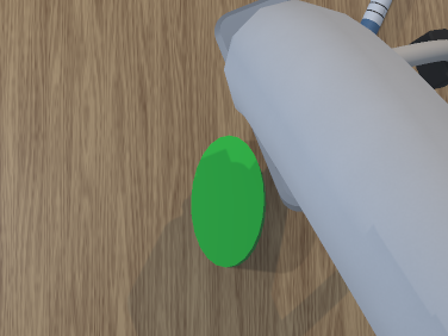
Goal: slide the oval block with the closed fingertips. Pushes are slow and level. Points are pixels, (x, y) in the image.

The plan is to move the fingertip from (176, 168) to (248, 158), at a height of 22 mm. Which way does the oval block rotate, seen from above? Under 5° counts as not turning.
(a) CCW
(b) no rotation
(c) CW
c

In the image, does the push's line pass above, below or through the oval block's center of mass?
Above it

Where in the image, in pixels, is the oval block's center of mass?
(229, 202)
